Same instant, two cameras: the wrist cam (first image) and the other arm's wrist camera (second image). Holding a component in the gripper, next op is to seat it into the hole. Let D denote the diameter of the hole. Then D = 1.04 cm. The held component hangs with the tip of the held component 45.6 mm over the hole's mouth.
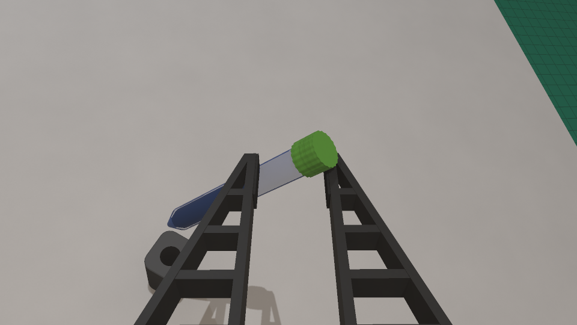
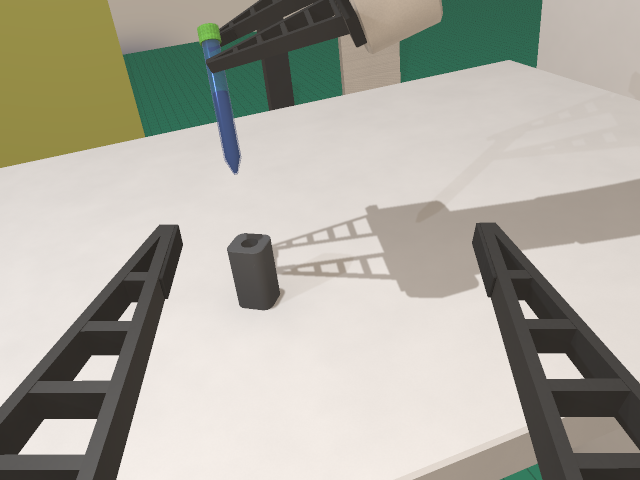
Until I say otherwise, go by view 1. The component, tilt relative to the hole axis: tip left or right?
left
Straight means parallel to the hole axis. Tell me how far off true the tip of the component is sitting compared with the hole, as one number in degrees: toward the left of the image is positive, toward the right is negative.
33°
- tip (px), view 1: x=169, y=224
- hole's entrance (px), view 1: x=170, y=256
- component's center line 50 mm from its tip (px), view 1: x=248, y=186
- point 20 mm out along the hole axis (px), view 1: x=170, y=243
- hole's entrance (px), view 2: x=249, y=243
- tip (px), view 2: x=235, y=174
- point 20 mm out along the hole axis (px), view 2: x=243, y=214
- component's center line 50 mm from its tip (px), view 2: x=219, y=87
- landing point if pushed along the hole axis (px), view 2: x=249, y=243
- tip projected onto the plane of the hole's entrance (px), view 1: x=170, y=255
